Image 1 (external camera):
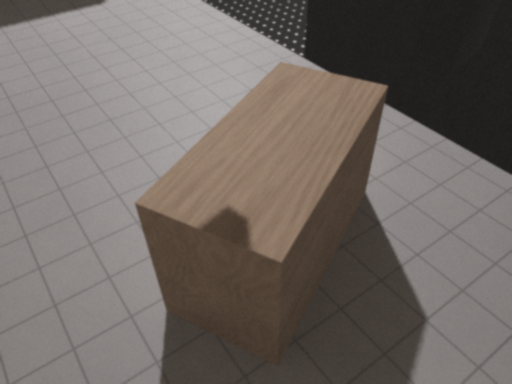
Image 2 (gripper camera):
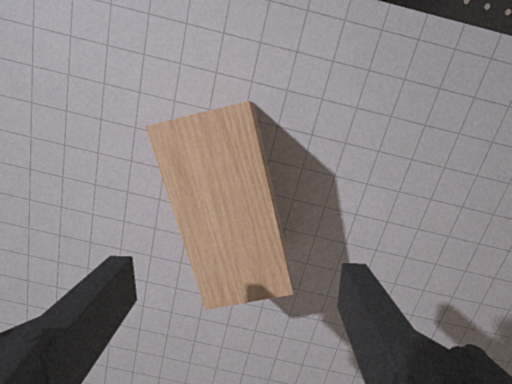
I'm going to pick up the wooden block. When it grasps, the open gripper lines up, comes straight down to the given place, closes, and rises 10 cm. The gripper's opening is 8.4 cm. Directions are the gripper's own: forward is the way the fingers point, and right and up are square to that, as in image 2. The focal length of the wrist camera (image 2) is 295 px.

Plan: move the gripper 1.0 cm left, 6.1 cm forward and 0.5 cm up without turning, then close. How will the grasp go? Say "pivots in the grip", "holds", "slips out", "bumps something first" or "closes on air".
holds

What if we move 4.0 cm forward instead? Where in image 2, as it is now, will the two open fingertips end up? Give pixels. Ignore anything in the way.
(166, 237) and (321, 242)

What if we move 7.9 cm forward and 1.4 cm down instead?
(186, 232) and (309, 235)

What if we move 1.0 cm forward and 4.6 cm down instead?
(152, 350) and (325, 357)

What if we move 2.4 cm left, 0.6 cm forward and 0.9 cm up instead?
(83, 251) and (281, 257)
